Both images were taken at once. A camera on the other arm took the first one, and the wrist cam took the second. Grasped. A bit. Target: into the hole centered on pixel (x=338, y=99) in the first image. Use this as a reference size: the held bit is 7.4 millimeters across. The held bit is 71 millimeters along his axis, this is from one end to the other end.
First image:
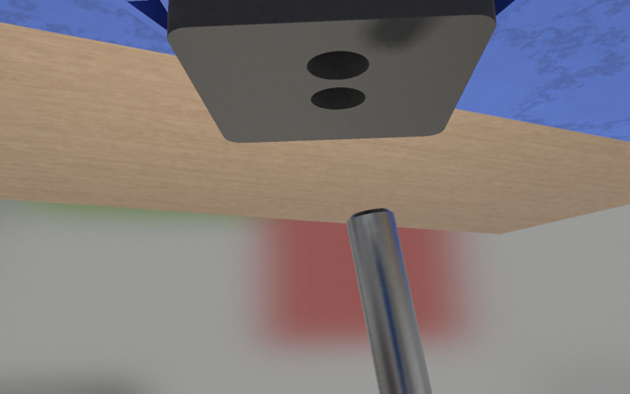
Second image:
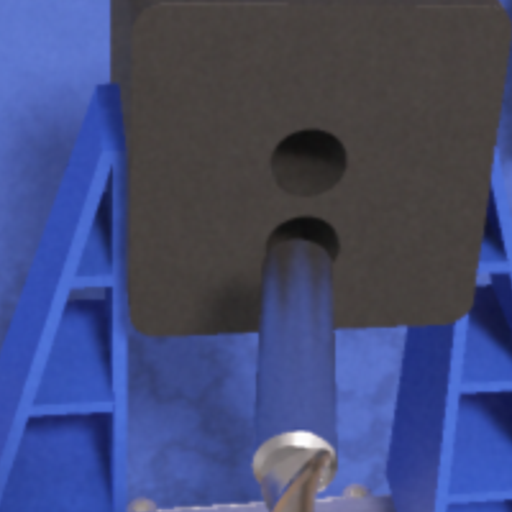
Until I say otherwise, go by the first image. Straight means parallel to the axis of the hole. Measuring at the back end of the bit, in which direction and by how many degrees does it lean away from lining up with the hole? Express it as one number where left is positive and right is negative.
-9°
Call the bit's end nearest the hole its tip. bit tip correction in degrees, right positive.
9
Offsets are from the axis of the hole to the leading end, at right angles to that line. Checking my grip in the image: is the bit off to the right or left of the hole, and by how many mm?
Right, 4 mm
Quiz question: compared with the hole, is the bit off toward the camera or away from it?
Toward it
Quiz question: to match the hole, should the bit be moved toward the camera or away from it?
Away from it
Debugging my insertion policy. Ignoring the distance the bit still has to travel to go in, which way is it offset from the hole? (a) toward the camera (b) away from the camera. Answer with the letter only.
a
